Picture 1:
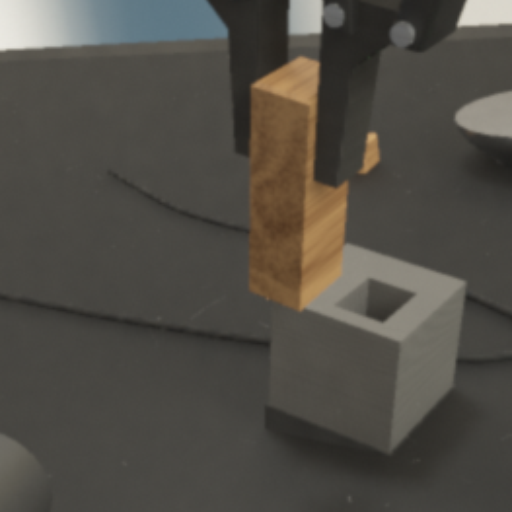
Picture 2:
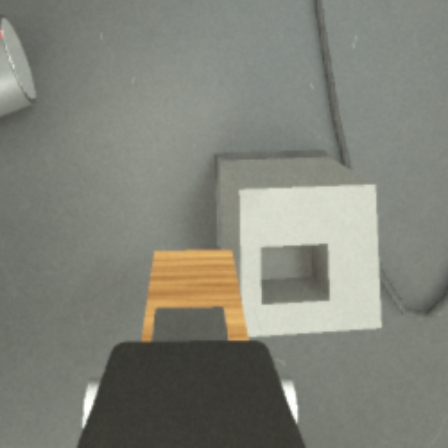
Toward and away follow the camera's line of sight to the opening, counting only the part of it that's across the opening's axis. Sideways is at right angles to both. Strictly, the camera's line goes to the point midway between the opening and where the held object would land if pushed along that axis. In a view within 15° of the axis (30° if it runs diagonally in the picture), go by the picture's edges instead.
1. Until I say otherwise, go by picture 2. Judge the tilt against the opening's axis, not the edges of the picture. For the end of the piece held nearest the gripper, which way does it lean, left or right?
left
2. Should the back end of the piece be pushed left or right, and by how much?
Right, 5.9°
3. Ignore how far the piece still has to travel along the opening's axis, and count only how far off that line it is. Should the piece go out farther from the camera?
Yes
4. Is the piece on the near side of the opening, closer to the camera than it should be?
Yes
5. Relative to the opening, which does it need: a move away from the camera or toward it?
away
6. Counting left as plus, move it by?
-24.7 mm
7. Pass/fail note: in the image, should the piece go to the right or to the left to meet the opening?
To the right
